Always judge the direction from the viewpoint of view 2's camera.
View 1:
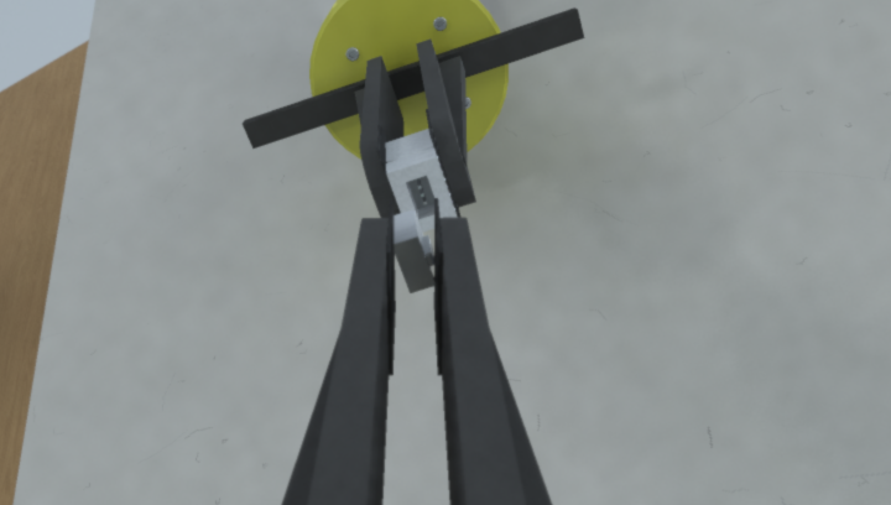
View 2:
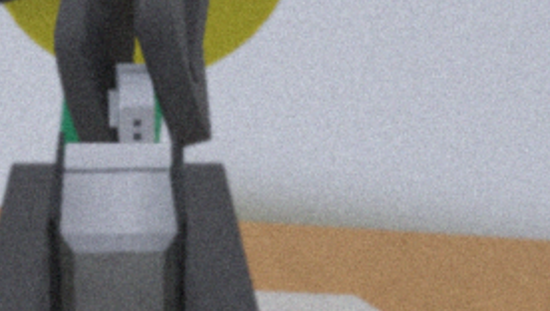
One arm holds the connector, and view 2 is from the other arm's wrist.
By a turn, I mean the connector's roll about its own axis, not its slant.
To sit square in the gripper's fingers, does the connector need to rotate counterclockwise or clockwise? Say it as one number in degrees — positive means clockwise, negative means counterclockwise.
-17.9
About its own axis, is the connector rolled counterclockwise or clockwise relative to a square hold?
Clockwise
